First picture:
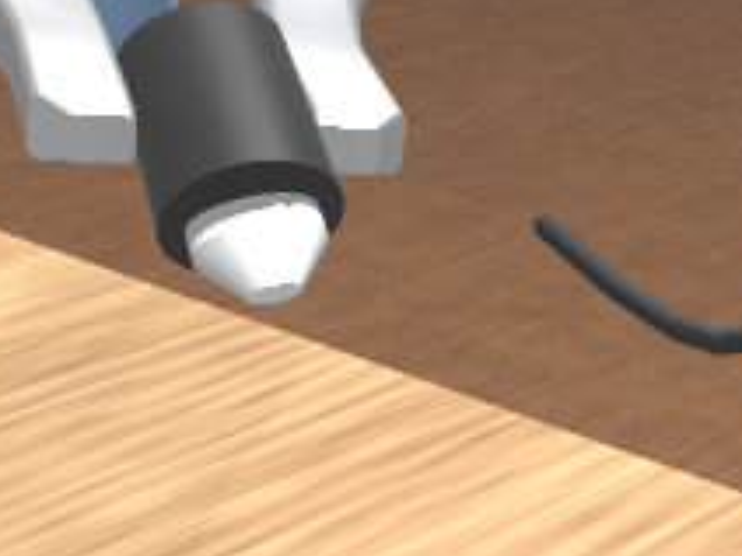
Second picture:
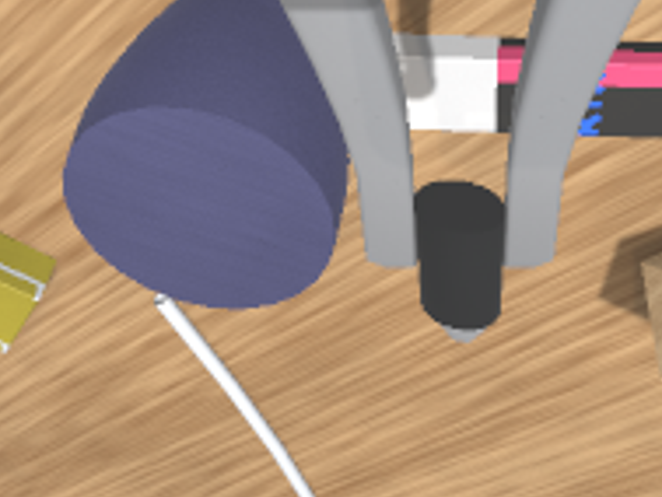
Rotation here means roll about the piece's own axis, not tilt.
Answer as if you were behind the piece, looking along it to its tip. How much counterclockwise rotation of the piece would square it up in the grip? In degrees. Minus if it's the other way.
16
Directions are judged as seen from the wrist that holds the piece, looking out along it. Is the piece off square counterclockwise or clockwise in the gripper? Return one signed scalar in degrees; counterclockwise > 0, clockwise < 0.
-16
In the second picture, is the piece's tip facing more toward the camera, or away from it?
Away
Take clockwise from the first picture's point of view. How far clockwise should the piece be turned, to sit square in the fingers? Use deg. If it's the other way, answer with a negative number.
16
